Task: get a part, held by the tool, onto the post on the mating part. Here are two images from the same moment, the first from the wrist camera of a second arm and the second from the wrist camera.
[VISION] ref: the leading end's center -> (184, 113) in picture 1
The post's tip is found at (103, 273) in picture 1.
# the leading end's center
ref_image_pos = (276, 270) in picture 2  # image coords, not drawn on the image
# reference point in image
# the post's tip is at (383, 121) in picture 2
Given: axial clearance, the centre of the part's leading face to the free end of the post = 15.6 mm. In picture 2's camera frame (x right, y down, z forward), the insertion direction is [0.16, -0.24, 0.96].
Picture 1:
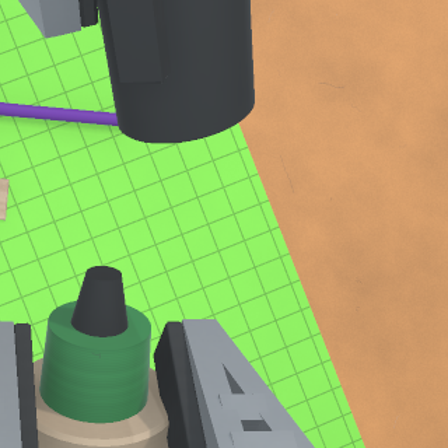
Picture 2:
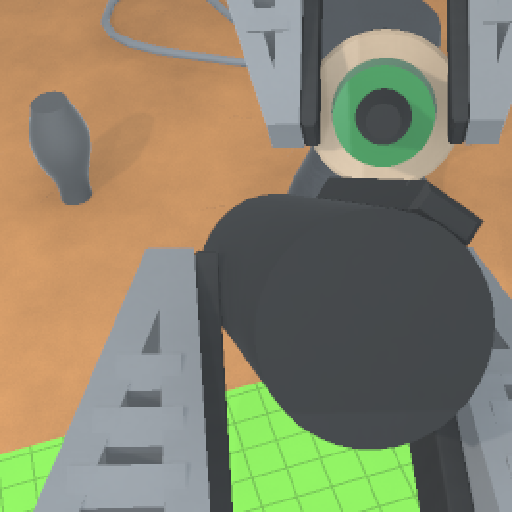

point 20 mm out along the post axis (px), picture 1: (118, 102)
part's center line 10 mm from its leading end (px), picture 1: (176, 34)
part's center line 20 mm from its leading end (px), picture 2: (312, 292)
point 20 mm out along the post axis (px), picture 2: (383, 139)
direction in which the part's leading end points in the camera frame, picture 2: [-0.12, -0.11, 0.99]
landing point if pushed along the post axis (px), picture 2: (289, 241)
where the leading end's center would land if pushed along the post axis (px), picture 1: (169, 227)
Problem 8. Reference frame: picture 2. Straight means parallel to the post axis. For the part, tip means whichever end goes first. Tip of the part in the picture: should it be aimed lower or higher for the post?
higher
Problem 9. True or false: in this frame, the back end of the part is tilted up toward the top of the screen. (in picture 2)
True
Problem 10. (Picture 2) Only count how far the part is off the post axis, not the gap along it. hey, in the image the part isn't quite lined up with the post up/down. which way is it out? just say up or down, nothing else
down
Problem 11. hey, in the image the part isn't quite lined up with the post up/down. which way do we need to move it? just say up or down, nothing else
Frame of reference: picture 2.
up
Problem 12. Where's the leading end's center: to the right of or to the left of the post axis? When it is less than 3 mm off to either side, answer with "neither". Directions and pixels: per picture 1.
right
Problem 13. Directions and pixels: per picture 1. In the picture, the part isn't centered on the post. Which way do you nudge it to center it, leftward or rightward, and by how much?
Leftward, 7.7 mm
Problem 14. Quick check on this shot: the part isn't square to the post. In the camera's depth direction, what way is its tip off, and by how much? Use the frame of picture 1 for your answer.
Away from the camera, 11.2°
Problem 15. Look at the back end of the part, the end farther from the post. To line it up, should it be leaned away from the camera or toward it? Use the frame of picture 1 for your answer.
Away
